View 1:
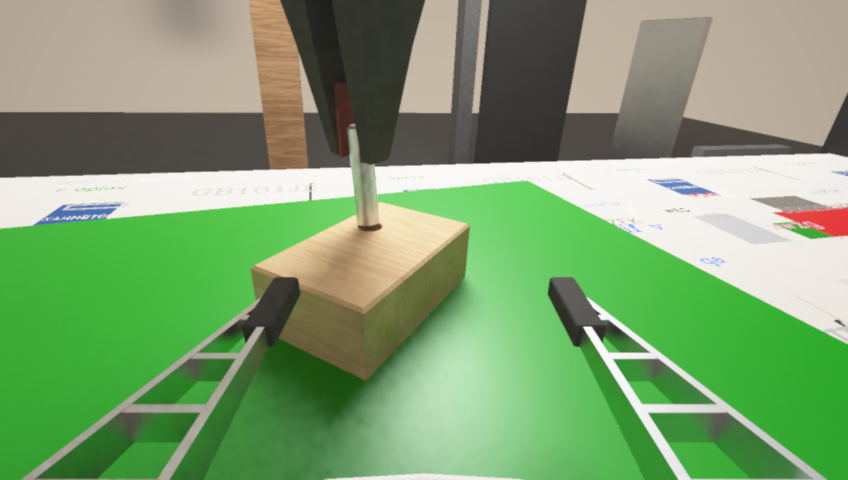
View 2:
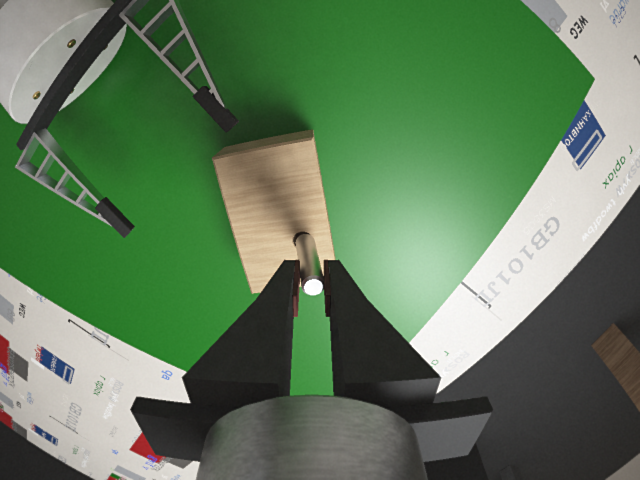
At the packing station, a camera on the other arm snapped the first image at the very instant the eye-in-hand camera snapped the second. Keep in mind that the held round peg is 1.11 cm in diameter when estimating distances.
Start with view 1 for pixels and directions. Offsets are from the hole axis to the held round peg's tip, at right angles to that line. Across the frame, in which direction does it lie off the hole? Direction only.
left
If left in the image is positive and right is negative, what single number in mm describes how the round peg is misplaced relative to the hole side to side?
+0.9 mm
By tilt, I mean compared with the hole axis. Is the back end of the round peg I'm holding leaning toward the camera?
No.
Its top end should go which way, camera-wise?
Toward the camera.
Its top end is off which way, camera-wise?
Away from the camera.
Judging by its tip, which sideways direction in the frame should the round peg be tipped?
Left
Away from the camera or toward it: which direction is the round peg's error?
Away from the camera.
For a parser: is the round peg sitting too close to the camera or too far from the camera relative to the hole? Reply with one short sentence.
It is too far from the camera.
